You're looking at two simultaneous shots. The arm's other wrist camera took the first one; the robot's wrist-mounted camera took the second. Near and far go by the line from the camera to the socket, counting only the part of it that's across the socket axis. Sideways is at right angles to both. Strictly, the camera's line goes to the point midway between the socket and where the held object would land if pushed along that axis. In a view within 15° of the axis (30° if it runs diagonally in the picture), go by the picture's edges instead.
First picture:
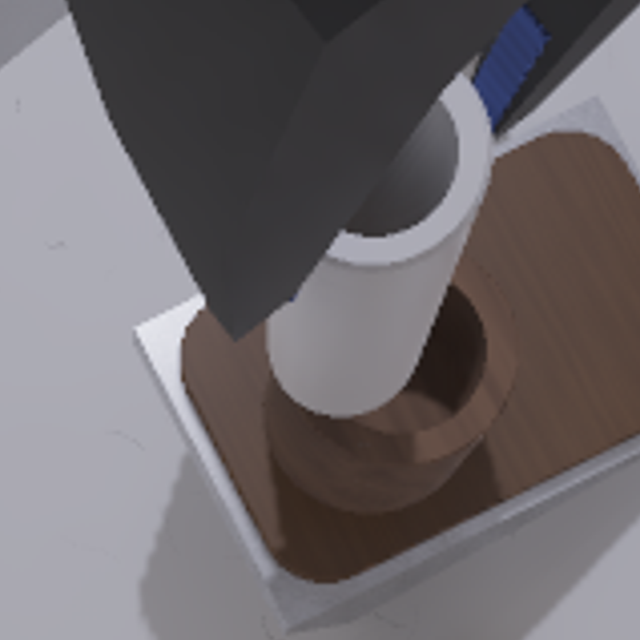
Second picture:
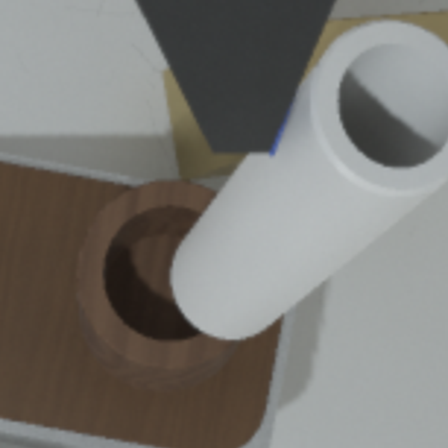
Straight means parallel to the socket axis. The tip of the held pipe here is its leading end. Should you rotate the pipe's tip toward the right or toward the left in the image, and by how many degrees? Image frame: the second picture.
Toward the right, 9°
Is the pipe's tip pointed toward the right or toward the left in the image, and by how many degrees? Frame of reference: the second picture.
Toward the left, 9°
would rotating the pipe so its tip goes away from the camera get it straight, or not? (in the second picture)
yes
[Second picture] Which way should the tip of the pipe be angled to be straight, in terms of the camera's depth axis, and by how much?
Away from the camera, 5°
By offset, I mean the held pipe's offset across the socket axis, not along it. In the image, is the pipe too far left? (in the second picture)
No
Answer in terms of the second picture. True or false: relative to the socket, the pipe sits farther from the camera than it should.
False
